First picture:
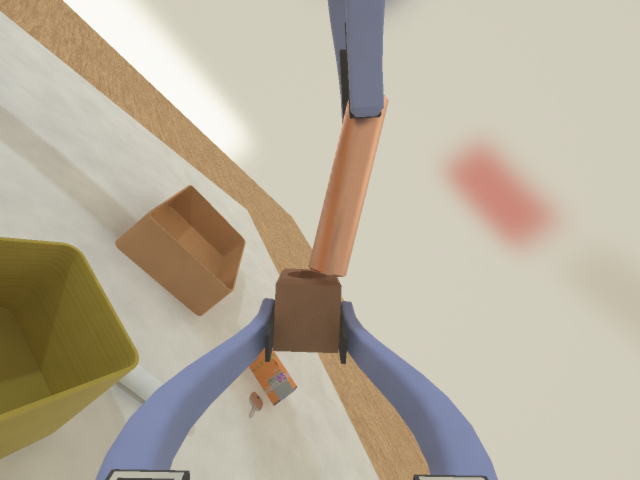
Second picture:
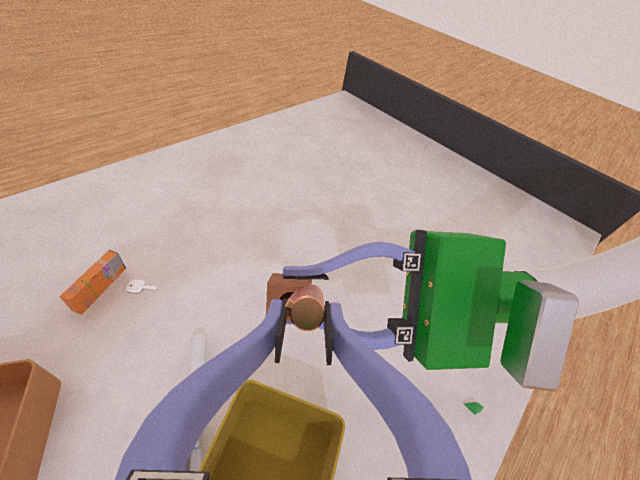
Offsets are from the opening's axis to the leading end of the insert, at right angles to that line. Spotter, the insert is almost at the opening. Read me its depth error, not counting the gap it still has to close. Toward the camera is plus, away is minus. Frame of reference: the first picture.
+15.5 mm
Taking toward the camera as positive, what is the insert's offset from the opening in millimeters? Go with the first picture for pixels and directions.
15.5 mm
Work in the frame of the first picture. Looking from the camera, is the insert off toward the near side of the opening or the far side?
Near side
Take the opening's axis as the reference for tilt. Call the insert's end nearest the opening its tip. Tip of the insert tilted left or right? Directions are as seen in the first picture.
Left
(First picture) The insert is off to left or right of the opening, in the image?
Right
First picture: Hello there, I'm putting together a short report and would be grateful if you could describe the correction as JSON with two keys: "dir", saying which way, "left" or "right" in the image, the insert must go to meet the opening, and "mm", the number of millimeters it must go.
{"dir": "left", "mm": 9.6}
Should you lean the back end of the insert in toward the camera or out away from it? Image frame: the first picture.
toward
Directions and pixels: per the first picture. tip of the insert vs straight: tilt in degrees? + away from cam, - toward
-1.9°
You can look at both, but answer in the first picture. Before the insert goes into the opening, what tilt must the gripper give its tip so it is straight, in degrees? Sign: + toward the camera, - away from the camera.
-1.9°
